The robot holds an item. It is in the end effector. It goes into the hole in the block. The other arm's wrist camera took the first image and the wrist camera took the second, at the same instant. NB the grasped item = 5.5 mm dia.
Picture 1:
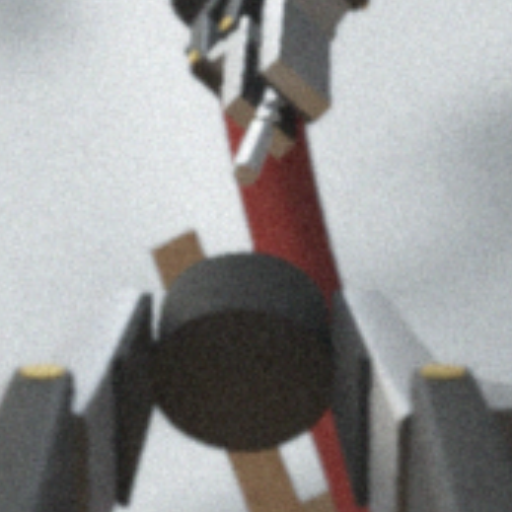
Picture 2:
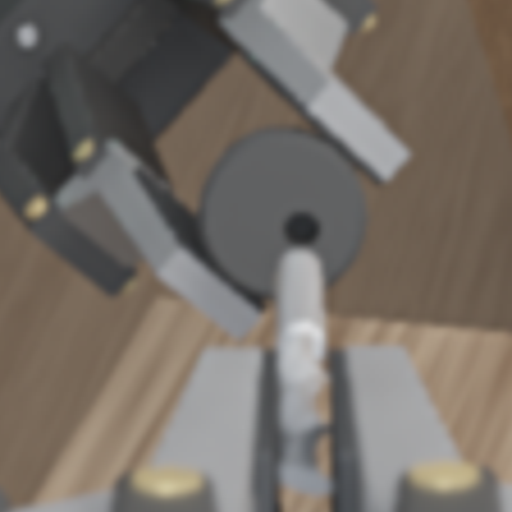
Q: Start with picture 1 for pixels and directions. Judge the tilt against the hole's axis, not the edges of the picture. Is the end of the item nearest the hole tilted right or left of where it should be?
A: left
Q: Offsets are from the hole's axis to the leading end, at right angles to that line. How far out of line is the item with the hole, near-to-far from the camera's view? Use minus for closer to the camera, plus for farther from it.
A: -1.2 mm
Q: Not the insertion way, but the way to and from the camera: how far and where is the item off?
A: 1.2 mm too close to the camera
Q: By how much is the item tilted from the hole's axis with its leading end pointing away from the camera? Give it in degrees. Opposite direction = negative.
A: -6.7
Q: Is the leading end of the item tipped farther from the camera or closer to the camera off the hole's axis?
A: Closer
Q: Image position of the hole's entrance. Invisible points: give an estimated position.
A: (239, 337)
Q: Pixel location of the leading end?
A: (243, 174)
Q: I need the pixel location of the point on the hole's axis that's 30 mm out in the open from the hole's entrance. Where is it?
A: (243, 244)
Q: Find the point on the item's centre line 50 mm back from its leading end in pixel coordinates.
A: (272, 106)
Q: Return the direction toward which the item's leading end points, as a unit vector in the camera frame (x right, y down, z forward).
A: [-0.15, 0.25, -0.96]
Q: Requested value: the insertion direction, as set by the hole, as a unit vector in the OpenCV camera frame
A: [-0.02, 0.37, -0.93]
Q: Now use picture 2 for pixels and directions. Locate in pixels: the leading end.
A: (299, 270)
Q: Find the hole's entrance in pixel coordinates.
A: (302, 229)
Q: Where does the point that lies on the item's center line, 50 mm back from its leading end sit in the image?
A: (302, 421)
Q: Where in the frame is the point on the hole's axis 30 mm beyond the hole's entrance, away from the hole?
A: (302, 253)
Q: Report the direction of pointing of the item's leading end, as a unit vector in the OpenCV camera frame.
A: [0.02, -0.15, 0.99]
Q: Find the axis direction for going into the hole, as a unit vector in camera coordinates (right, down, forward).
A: [0.02, 0.02, 1.00]
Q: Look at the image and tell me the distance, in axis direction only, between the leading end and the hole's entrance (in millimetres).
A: 56.3 mm
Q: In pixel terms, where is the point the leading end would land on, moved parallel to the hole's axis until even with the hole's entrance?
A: (299, 221)
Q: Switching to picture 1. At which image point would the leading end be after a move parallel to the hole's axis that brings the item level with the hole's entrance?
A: (235, 331)
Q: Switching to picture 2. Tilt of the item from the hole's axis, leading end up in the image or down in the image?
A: Up
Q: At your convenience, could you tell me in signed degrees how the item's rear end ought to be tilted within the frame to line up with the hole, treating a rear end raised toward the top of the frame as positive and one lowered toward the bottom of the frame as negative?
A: +9.8°
